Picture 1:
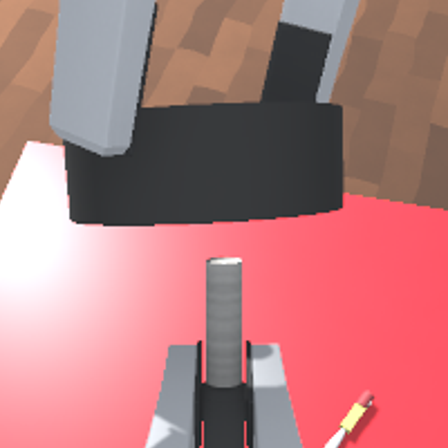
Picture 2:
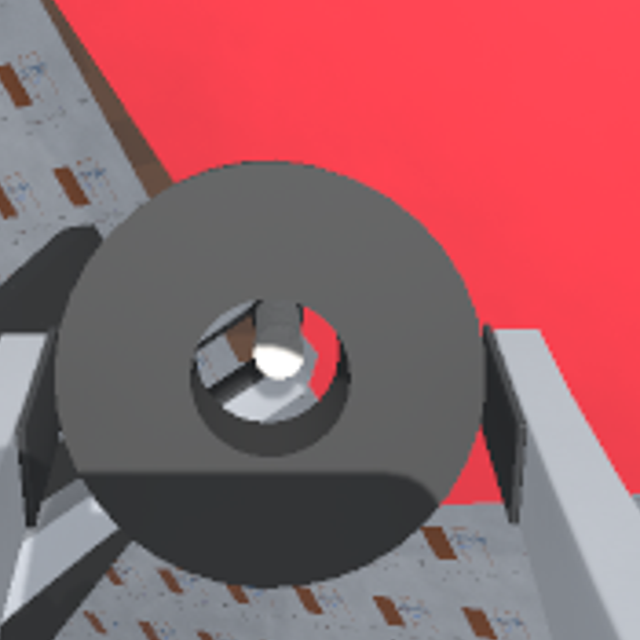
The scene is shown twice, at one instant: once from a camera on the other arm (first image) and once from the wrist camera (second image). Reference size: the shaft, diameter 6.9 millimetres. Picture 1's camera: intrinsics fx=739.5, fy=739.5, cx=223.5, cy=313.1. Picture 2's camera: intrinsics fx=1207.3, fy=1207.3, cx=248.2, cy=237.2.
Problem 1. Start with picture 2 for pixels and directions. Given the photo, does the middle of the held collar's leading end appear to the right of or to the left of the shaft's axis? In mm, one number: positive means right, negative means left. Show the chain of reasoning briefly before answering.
Leading end at (267, 351), shaft at (279, 354)
Gap along the axis ≈ 8.9 mm
Pushed straight on, it lands at (267, 335)
Its miss has a component of 12.1 px left
Scale that way ≈ 7.19 px/mm
Offset = 12.1 / 7.19 = 1.7 mm
Final answer: -1.7
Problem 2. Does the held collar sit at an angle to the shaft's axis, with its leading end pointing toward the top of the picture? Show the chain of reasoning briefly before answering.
Leading end at (267, 351)
10 mm back along its center line: (268, 366)
If it were straight, that would be at (267, 372)
The difference has a component of 5.9 px toward the top of the picture
At about 7.87 px/mm, that's 5.9 / 7.87 = 0.7 mm
Its back end leans asin(0.7 / 10) = 4° that way, so its leading end points toward the bottom of the picture
Final answer: no
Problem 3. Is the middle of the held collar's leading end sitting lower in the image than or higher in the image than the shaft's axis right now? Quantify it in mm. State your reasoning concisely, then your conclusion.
Leading end at (267, 351), shaft at (279, 354)
Gap along the axis ≈ 8.9 mm
Pushed straight on, it lands at (267, 335)
Its miss has a component of 18.5 px toward the top of the picture
Scale that way ≈ 7.0 px/mm
Offset = 18.5 / 7.0 = 2.6 mm
Final answer: 2.6 mm higher
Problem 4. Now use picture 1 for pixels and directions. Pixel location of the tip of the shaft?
(224, 260)
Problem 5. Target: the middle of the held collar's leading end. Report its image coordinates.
(207, 213)
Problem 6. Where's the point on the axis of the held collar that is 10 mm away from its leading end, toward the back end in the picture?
(204, 158)
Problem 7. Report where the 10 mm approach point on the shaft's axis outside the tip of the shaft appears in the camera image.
(224, 207)
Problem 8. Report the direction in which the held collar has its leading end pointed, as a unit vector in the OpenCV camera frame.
[0.05, 0.98, 0.20]
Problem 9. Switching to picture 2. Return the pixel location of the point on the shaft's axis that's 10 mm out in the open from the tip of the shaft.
(280, 373)
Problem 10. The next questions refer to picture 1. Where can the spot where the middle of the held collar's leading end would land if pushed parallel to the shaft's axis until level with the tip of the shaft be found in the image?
(207, 260)
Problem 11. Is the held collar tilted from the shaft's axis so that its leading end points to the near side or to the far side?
near side
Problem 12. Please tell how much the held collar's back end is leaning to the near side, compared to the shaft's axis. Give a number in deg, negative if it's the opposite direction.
-4
